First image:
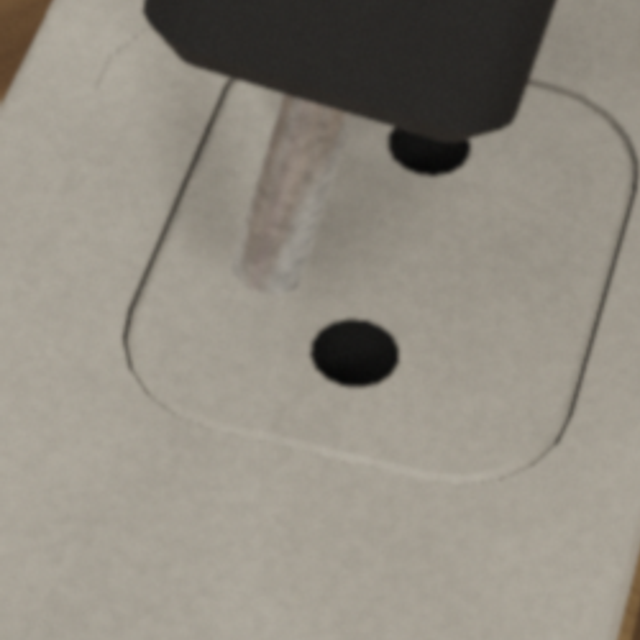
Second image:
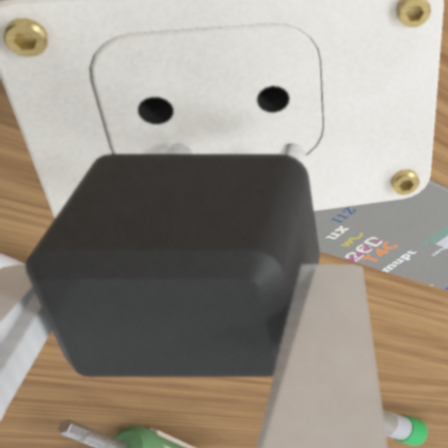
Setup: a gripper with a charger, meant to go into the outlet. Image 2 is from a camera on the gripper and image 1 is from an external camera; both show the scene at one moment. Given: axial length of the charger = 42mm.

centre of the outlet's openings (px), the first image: (393, 245)
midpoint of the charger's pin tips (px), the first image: (290, 199)
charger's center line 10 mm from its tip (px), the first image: (330, 72)
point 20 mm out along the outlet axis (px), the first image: (423, 38)
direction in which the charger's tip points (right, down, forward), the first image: [-0.36, 0.82, 0.45]
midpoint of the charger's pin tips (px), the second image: (237, 152)
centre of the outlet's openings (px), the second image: (215, 105)
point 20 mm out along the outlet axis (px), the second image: (224, 181)
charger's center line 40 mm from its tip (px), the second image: (166, 320)
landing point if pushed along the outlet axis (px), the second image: (235, 134)
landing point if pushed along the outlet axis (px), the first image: (285, 248)
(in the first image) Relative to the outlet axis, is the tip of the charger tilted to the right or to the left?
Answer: left
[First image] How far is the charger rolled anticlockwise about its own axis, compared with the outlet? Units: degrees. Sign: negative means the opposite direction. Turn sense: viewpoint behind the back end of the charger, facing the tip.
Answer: 3.6
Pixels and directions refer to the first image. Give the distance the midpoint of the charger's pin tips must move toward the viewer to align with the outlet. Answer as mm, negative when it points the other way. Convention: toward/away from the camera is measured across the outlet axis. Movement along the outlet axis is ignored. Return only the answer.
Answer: -1.2
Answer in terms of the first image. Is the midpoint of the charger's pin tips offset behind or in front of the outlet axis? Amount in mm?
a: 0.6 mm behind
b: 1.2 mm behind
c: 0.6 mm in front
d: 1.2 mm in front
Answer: d
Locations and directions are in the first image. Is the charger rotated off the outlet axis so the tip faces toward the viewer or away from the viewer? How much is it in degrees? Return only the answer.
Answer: toward, 15.6°
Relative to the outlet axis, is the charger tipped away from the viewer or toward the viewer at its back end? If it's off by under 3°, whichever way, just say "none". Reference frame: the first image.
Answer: away
